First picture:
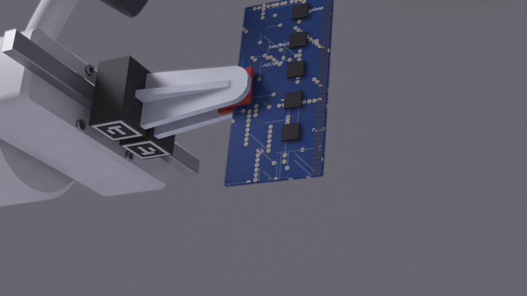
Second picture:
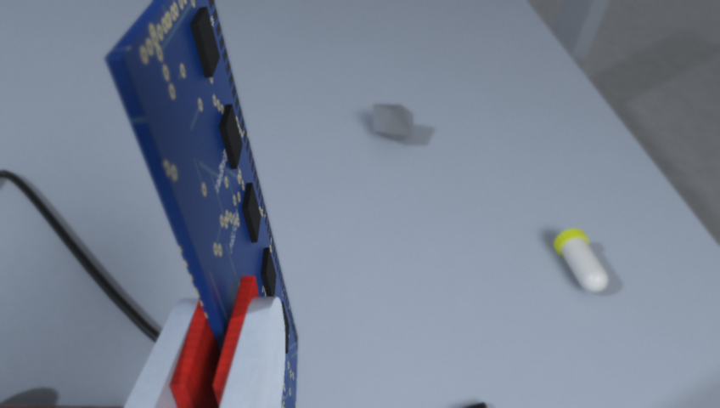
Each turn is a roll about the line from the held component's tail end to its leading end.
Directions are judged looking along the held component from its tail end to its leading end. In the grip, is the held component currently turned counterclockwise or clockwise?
Counterclockwise

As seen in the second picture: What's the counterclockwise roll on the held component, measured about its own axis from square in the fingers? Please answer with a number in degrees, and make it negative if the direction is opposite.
+4

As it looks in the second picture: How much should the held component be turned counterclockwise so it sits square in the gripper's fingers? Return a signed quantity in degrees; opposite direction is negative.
-4
